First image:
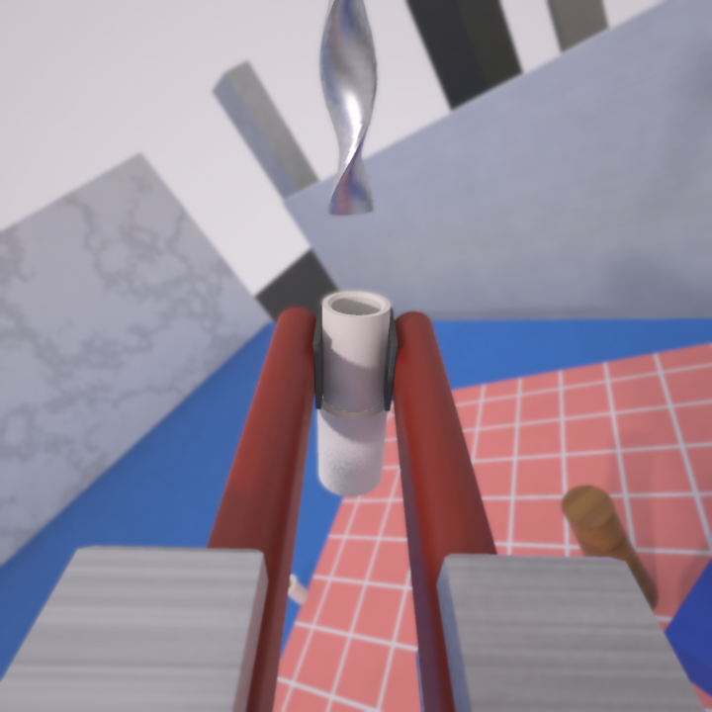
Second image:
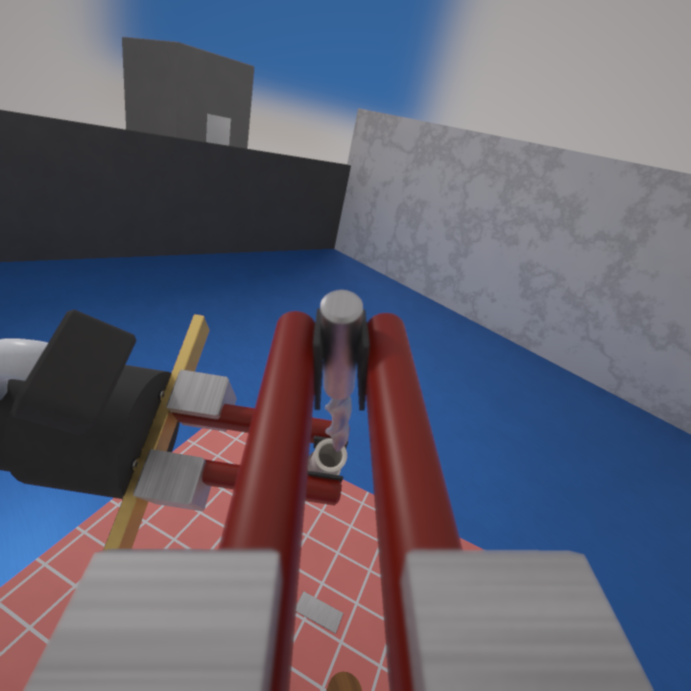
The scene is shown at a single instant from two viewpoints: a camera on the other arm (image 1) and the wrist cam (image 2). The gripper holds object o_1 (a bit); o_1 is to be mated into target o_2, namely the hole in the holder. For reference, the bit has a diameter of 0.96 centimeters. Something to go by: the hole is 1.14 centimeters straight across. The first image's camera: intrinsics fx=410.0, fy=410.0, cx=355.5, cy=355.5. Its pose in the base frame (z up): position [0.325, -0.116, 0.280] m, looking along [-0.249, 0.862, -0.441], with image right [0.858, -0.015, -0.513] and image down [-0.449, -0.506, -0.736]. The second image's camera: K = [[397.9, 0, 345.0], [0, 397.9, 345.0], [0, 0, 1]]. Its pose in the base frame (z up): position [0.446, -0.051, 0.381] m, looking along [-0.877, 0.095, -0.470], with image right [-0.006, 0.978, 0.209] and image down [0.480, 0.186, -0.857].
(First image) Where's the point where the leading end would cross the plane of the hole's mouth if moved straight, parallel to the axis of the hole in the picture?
[349, 303]
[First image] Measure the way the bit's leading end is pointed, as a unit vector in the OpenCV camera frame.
[0.02, 0.78, 0.63]
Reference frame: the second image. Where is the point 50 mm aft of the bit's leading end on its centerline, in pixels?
[338, 389]
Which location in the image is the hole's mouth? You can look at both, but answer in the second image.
[330, 454]
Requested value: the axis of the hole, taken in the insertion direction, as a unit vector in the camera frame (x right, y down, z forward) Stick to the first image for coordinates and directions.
[-0.03, 0.86, 0.51]
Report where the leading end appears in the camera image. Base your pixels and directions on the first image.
[351, 211]
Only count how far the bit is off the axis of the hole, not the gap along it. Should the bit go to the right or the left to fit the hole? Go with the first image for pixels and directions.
It should go to the right.
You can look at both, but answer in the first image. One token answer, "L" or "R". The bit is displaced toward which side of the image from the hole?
L
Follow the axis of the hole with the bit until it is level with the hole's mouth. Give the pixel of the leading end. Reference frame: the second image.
[330, 451]
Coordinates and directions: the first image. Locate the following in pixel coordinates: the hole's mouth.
[356, 303]
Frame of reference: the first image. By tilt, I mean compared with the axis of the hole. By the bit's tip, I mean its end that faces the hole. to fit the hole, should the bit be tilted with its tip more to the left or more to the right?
left
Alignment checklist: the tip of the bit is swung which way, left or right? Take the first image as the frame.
right
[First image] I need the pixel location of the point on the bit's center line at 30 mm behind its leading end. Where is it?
[347, 16]
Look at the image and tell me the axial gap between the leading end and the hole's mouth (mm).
19.9 mm
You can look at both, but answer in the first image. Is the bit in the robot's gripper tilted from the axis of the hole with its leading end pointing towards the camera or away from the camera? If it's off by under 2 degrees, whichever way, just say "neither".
Away
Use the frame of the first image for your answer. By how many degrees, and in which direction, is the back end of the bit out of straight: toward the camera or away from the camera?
9°, toward the camera
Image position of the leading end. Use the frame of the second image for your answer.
[337, 440]
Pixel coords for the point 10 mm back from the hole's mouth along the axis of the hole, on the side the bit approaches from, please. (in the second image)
[333, 449]
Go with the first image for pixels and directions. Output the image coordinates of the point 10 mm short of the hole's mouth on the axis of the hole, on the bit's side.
[358, 259]
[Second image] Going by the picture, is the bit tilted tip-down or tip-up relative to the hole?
tip-down
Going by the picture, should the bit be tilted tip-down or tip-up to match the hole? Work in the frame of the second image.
tip-up
